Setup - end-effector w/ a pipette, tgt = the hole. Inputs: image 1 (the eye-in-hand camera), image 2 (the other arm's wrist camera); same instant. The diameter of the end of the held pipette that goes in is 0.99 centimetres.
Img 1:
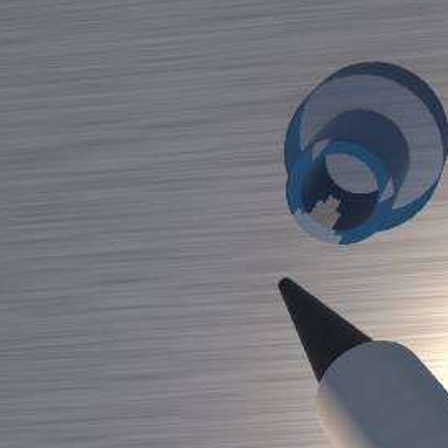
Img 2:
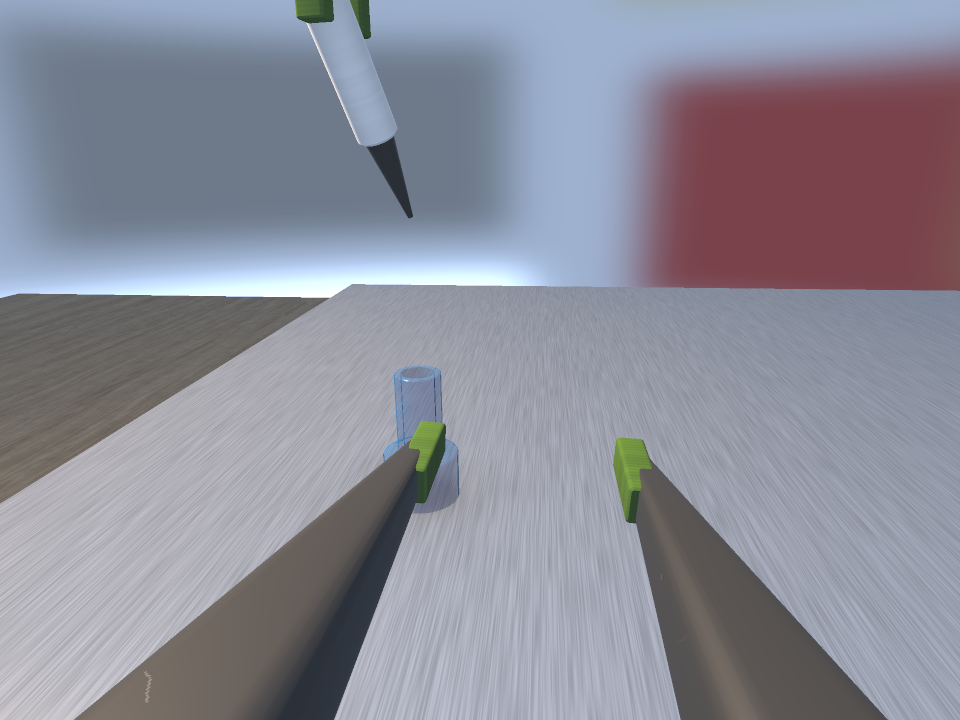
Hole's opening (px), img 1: (339, 192)
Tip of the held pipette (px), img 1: (285, 284)
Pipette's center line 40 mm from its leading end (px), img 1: (403, 434)
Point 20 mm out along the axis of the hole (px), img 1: (321, 219)
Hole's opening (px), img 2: (417, 372)
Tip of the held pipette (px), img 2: (410, 216)
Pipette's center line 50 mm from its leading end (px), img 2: (352, 72)
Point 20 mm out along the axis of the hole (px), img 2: (415, 322)
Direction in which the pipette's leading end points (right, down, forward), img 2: [0.27, 0.69, 0.67]
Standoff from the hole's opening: 58 mm
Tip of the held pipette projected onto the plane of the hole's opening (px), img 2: (417, 373)
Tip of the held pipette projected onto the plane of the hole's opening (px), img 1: (343, 191)

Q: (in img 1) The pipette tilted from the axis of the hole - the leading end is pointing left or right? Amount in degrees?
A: Left, 28°

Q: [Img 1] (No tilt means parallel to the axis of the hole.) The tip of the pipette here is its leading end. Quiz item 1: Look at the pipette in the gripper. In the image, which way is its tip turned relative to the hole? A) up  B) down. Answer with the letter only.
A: A

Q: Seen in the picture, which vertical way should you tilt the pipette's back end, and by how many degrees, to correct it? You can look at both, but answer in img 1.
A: Up, 10°
